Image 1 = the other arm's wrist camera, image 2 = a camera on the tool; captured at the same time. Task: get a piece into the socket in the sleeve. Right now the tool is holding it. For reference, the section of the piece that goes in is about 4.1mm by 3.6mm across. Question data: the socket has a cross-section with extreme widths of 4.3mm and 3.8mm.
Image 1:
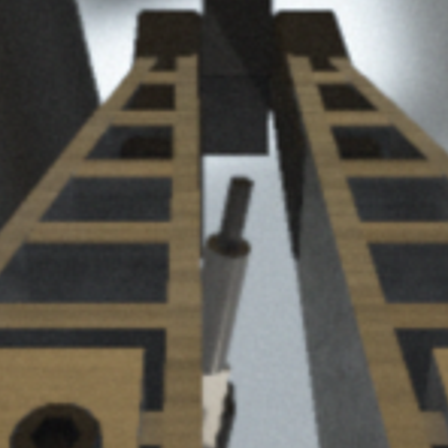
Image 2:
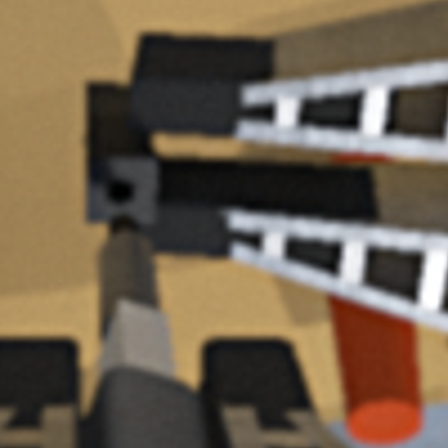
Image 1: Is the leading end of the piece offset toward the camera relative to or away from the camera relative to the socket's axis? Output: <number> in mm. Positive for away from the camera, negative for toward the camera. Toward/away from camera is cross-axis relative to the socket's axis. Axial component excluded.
0
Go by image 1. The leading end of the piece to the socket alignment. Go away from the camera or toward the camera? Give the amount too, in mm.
0 mm
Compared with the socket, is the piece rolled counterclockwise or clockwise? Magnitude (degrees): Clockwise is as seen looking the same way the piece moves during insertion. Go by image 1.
Hard to tell from this view: somewhere between 42° clockwise and 9° clockwise. I'd look again from closer, or from another side.
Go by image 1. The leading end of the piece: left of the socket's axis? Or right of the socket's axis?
right
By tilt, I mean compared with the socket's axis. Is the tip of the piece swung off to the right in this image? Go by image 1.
Yes.
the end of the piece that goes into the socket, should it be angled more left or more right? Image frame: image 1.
left
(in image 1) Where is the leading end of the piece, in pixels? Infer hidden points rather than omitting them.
(241, 181)
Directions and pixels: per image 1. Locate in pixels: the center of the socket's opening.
(233, 141)
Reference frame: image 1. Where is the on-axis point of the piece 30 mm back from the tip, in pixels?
(207, 345)
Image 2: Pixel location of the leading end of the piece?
(122, 226)
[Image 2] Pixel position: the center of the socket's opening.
(120, 192)
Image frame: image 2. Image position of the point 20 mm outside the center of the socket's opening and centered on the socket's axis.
(126, 274)
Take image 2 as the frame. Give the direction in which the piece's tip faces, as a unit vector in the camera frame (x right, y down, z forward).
[-0.01, -0.41, 0.91]
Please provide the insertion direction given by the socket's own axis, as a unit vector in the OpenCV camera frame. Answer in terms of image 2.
[-0.01, -0.56, 0.83]
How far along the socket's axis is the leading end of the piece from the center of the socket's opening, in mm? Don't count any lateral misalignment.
6 mm
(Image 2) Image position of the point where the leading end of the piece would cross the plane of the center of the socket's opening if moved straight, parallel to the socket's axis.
(121, 201)
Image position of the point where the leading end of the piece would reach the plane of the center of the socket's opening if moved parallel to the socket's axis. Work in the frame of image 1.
(242, 142)
